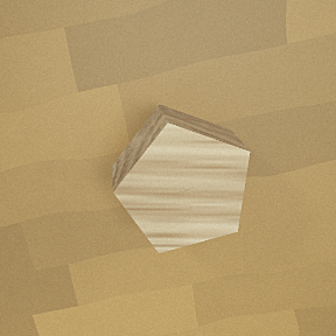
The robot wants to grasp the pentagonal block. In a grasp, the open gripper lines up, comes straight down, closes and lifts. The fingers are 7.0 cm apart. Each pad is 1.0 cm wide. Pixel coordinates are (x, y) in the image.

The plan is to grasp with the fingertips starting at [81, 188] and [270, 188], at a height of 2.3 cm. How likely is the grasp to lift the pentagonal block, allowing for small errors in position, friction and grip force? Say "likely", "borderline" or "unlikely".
likely
